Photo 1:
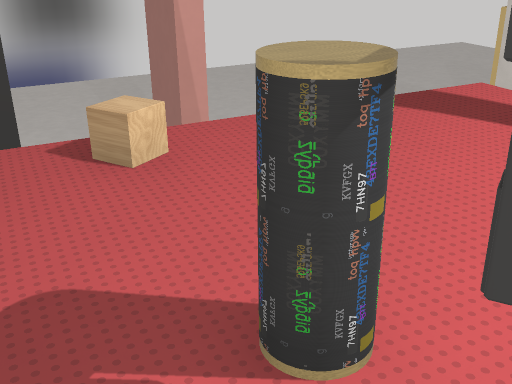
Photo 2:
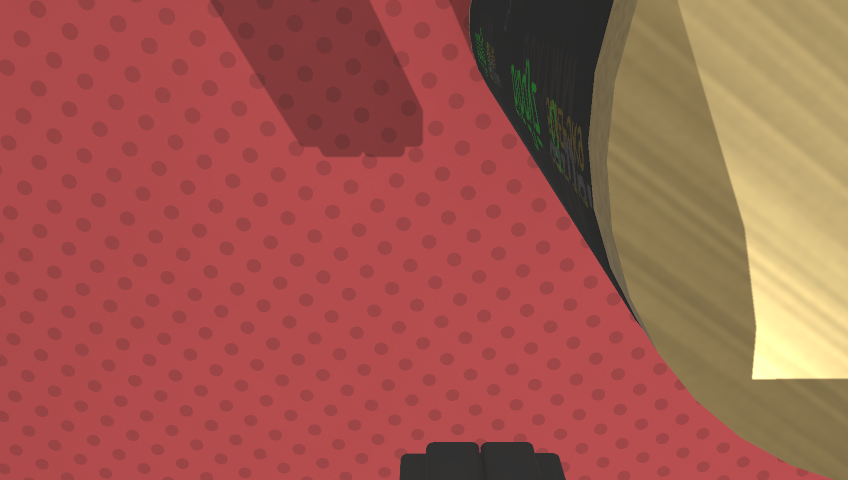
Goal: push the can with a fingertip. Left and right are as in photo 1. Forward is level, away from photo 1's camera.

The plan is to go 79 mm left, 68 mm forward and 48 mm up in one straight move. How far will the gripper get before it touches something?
About 49 mm
